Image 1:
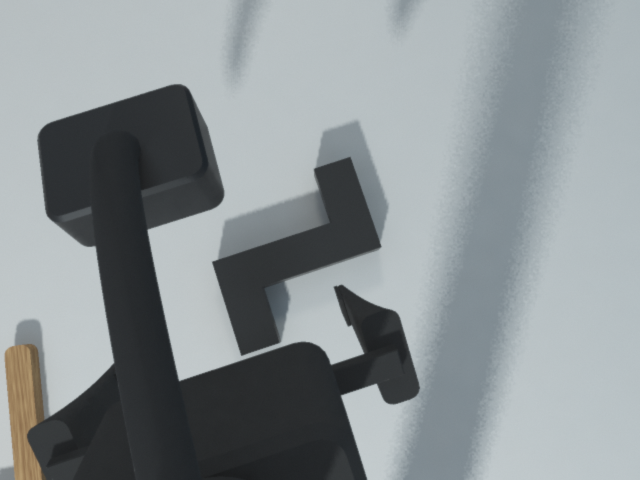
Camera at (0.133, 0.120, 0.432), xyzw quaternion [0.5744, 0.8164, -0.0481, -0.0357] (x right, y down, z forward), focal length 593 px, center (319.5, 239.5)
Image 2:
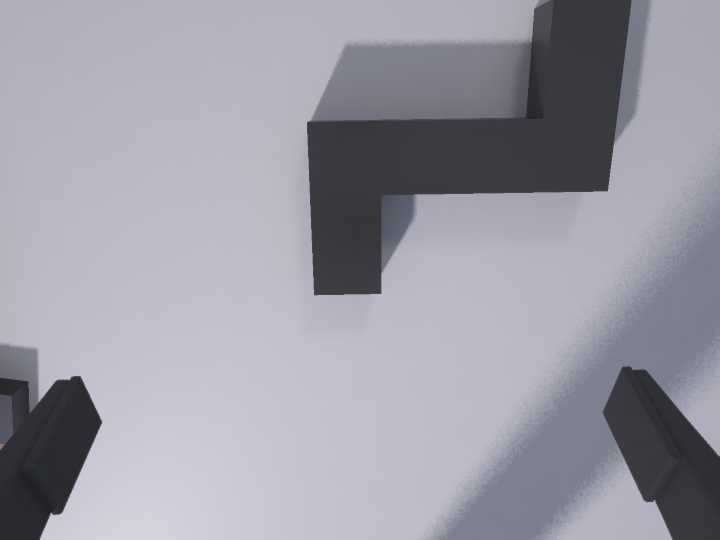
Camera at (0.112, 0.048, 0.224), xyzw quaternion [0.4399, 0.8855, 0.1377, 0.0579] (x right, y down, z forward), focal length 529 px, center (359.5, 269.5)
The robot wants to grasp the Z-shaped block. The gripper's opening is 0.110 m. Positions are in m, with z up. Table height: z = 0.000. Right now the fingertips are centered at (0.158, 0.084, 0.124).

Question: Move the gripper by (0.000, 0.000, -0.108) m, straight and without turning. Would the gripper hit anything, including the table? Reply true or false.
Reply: false

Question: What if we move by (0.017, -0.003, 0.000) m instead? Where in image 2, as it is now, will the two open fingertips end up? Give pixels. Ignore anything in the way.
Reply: (41, 448) and (545, 438)

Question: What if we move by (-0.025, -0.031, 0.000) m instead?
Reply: (13, 217) and (592, 209)

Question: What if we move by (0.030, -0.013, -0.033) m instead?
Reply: (52, 387) and (445, 380)

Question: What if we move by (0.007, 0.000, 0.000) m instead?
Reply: (75, 423) and (586, 413)

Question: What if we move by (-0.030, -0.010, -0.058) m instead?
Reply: (203, 206) and (568, 201)

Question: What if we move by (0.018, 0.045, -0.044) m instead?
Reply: (256, 440) and (603, 433)

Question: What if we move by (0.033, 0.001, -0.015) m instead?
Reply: (58, 461) and (493, 452)
